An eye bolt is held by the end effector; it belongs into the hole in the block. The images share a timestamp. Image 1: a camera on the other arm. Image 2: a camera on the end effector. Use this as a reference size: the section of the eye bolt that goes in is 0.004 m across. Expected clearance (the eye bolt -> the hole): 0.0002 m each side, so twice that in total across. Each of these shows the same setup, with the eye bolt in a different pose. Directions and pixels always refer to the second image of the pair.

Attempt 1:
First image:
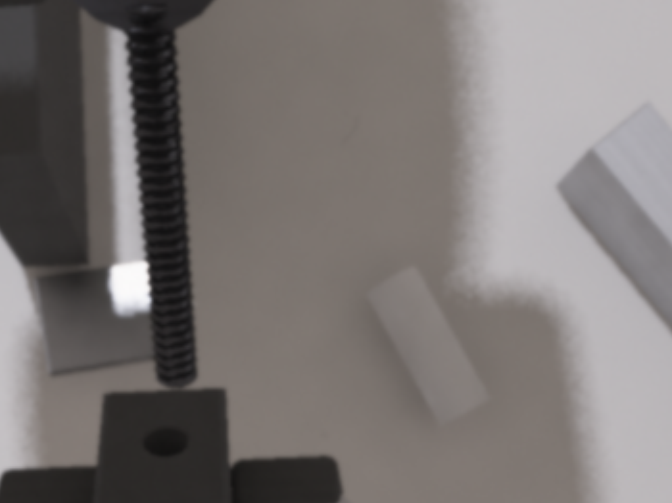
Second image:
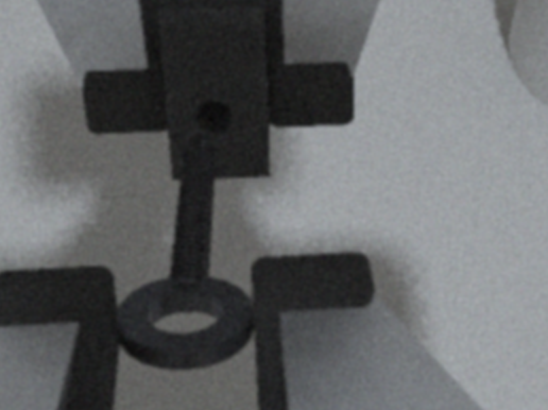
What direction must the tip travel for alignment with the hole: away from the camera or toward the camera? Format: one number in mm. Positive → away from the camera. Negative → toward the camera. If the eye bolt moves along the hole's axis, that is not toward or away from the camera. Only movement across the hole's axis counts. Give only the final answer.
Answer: 0

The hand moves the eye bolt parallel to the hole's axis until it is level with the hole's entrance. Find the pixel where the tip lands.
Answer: [202, 118]

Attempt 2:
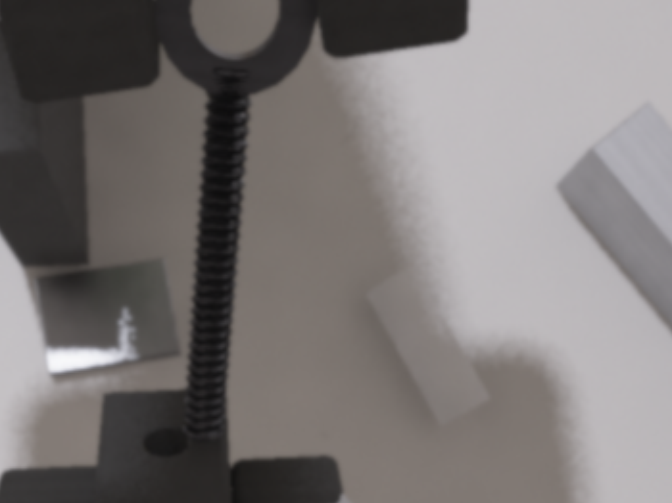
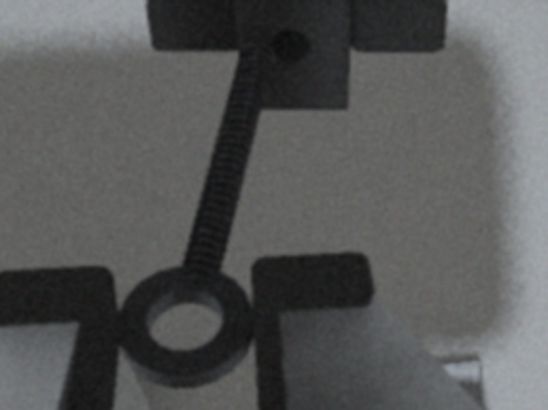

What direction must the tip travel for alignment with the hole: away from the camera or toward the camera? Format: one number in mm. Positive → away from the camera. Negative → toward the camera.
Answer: -1

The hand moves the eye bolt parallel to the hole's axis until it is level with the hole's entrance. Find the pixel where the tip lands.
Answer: [258, 49]

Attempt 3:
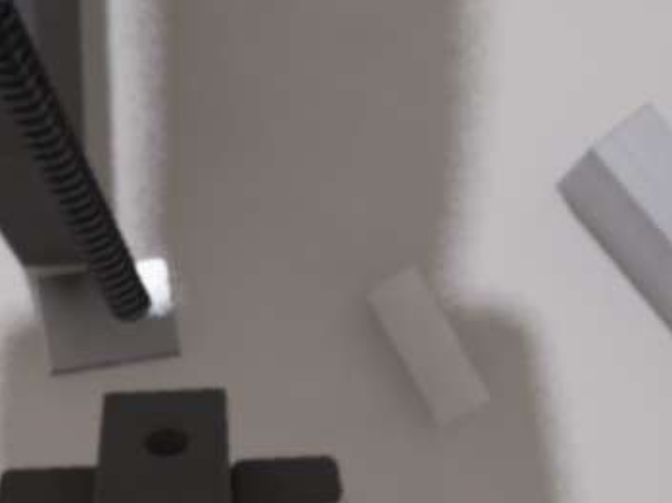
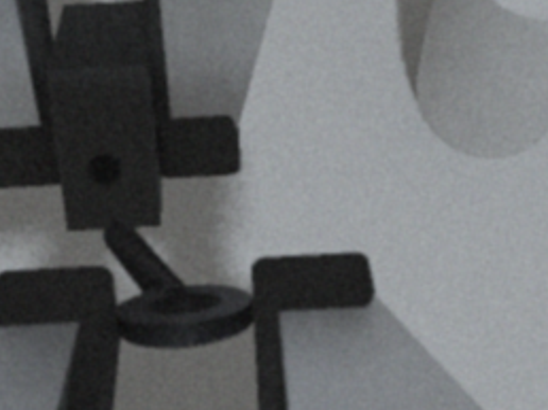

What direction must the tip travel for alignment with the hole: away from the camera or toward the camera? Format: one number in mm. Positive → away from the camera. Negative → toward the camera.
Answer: -2

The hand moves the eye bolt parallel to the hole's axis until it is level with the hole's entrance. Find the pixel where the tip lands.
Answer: [122, 185]

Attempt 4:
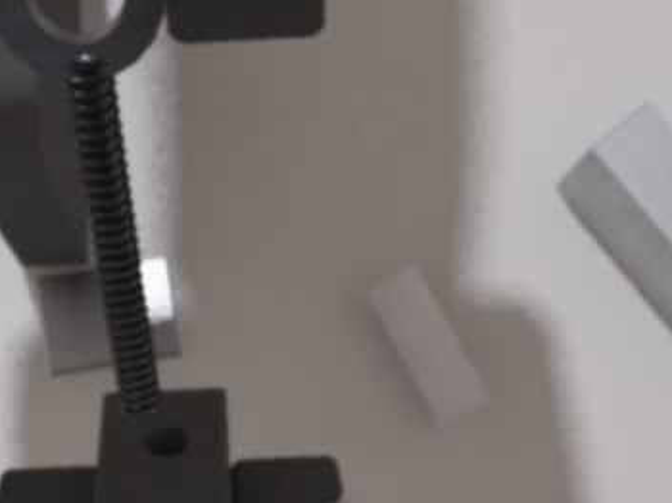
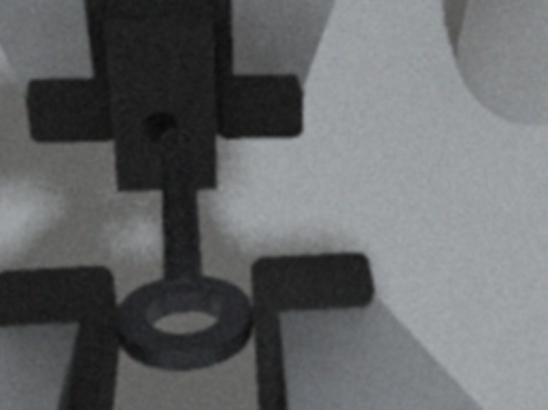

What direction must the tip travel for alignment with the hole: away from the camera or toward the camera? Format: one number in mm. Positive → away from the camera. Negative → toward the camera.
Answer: 0

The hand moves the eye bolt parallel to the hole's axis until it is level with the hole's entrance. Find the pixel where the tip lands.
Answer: [177, 127]

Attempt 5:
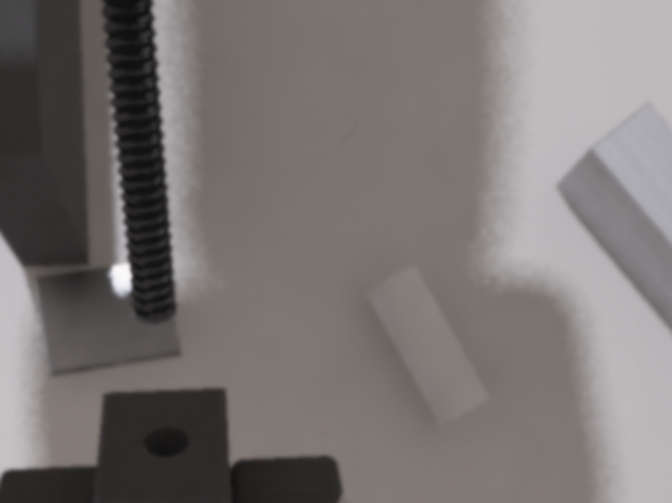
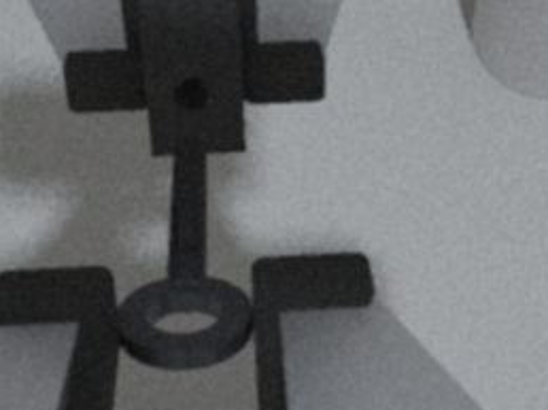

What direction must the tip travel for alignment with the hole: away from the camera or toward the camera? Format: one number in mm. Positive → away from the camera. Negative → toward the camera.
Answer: 0

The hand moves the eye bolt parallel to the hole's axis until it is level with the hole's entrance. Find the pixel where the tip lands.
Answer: [191, 94]

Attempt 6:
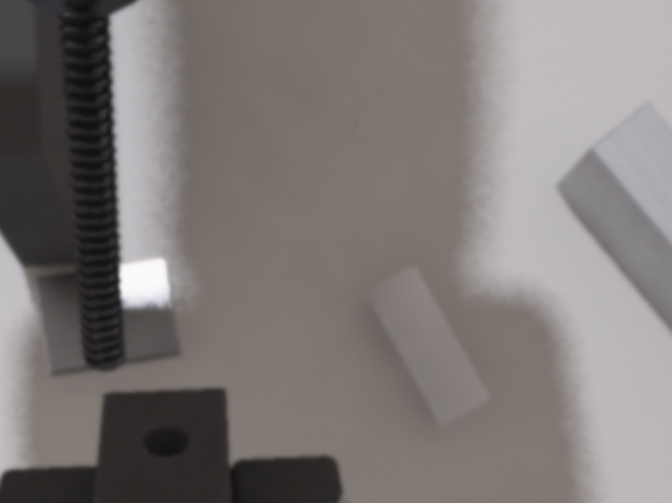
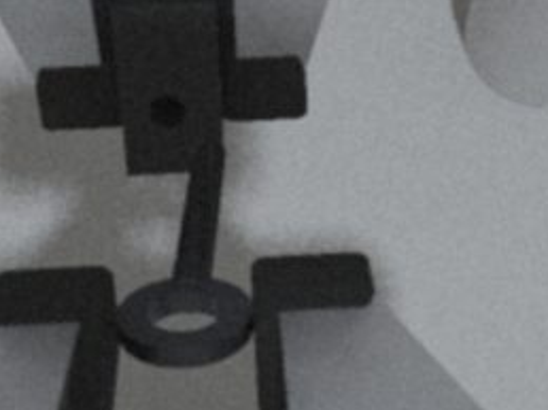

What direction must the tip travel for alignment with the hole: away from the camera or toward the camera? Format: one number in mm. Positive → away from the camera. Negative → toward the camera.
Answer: -1

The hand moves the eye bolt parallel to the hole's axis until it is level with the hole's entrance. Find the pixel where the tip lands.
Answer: [209, 121]
